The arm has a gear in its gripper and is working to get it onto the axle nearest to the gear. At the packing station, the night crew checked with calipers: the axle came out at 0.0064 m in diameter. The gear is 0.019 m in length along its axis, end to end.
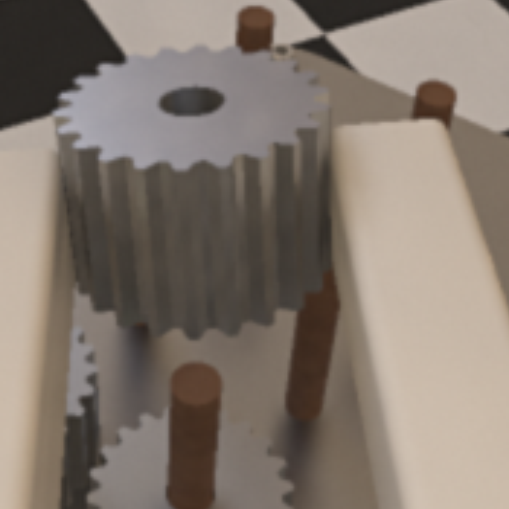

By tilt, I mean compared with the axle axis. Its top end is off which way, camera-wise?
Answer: Away from the camera.
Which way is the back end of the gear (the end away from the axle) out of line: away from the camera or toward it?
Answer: Away from the camera
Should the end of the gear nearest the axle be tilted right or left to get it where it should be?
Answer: left
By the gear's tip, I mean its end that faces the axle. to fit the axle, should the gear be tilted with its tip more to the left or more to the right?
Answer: left
